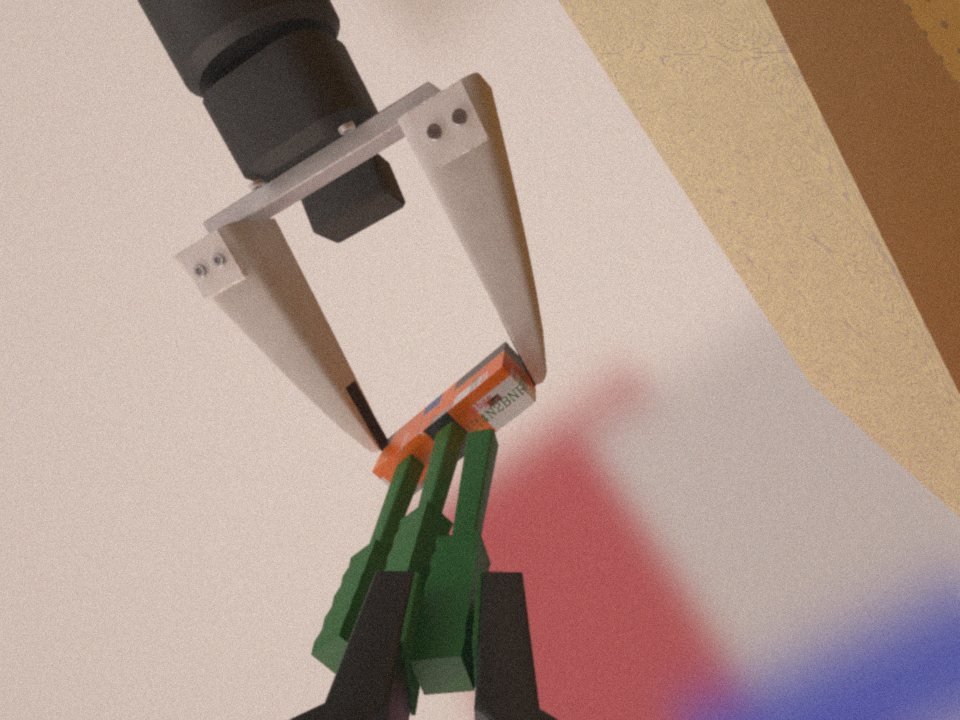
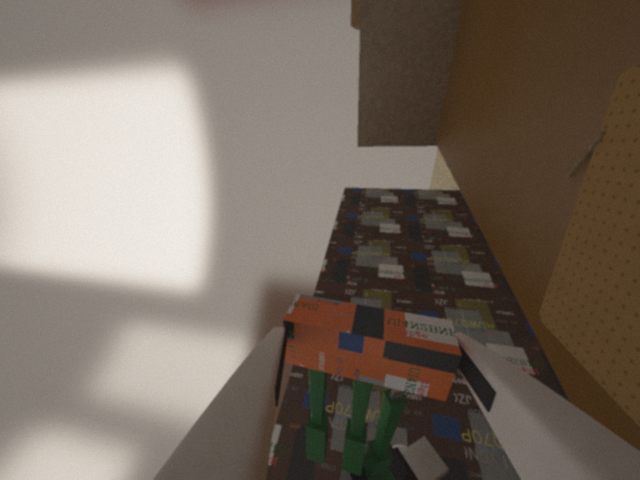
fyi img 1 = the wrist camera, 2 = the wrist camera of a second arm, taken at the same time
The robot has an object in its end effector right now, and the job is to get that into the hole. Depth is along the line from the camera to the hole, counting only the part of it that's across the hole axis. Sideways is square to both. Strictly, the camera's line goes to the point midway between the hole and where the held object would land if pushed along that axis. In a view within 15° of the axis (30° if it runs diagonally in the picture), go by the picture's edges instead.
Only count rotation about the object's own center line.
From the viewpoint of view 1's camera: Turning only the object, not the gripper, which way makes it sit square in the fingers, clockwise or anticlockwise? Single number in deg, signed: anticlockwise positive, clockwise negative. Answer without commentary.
-12
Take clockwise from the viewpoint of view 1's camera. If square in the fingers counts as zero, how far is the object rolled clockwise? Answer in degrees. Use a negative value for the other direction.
-12
